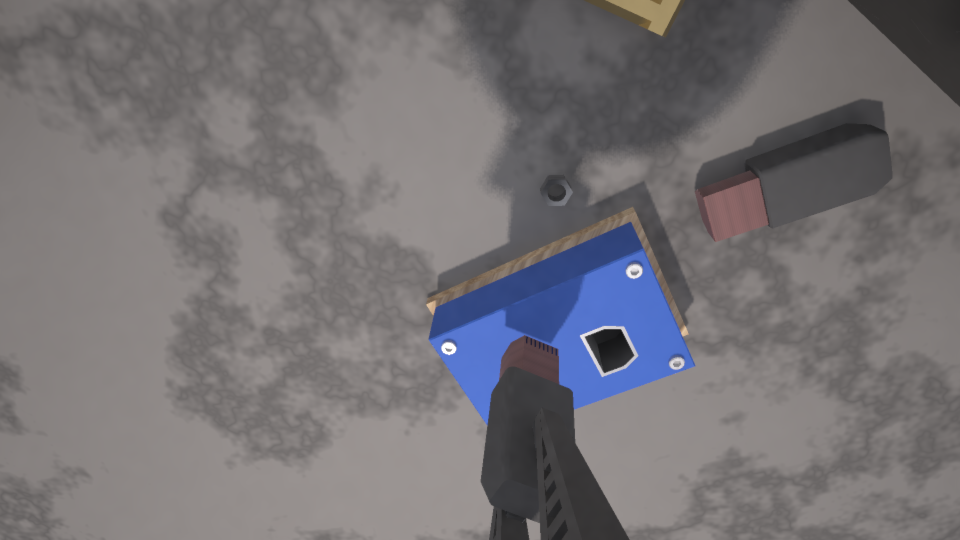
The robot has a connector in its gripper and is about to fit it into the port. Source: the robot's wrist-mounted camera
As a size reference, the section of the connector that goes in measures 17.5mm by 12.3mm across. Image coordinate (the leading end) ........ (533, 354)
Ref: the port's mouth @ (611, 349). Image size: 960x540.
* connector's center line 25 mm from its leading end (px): (531, 410)
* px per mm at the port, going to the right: 2.9
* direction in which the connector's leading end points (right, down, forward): [0.10, -0.53, 0.84]
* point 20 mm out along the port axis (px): (620, 386)
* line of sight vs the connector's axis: 40°
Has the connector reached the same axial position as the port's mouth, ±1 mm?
no
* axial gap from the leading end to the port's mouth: 11.7 mm
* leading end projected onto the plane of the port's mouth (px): (532, 334)
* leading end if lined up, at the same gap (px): (616, 369)
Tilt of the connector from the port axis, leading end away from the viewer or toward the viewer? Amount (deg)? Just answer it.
3° toward
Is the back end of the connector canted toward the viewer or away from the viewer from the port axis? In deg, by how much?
3° away
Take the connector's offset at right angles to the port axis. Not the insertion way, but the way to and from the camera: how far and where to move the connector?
10.9 mm farther from the camera
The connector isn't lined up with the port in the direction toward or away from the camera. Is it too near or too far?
Too near
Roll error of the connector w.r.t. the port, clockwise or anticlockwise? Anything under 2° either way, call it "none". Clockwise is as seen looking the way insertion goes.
anticlockwise
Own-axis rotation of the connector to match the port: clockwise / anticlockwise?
clockwise
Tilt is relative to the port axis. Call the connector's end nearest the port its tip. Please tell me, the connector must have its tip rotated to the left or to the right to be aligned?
To the left.
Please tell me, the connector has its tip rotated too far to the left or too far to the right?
Too far to the right.
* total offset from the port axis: 28.3 mm
